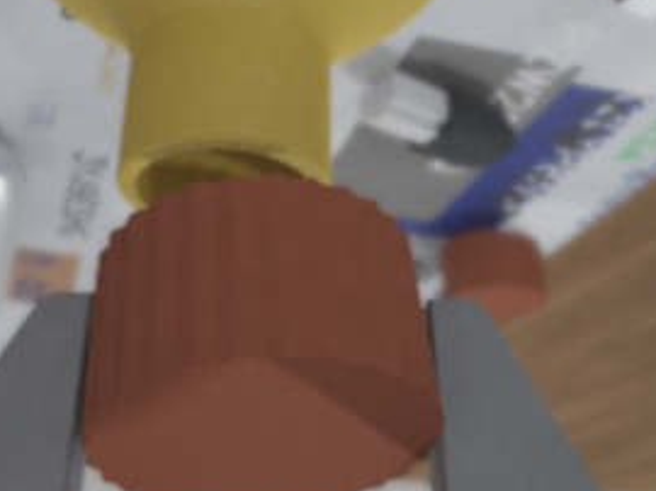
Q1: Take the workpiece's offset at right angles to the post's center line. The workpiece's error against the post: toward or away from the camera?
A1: Toward

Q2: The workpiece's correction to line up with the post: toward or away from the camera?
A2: Away

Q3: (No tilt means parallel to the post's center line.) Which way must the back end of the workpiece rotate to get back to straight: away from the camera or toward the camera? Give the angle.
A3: Away from the camera, 12°

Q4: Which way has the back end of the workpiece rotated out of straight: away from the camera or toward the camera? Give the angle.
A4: Toward the camera, 12°

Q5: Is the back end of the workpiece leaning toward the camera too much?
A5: Yes

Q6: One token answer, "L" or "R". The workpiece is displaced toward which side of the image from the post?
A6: R

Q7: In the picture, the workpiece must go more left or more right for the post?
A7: More left

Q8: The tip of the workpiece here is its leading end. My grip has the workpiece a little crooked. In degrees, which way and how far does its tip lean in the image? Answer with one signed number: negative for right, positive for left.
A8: 4°

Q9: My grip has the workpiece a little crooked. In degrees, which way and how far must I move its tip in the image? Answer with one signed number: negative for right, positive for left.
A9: -4°

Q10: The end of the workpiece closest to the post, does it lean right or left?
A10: It leans left.
